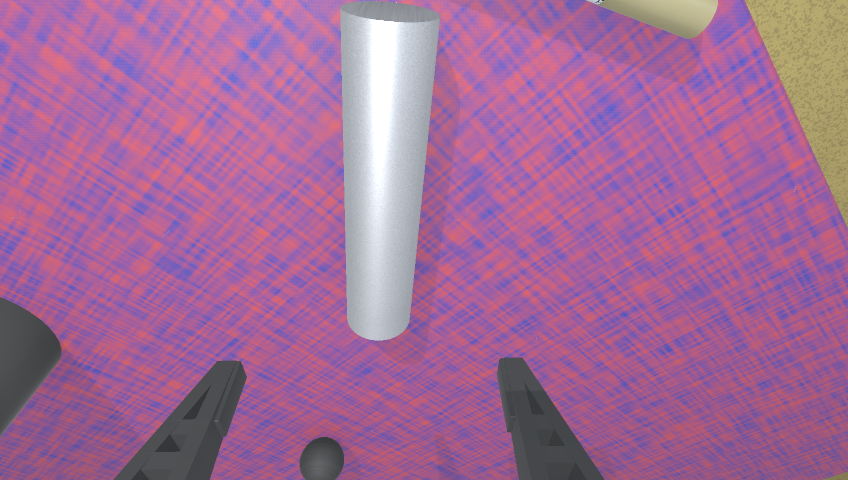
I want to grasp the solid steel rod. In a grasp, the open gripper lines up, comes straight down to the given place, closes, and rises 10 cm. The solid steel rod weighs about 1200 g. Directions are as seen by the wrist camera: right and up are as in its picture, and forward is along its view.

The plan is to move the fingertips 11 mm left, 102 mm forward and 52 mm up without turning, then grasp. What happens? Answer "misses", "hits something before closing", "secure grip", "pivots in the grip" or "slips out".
secure grip
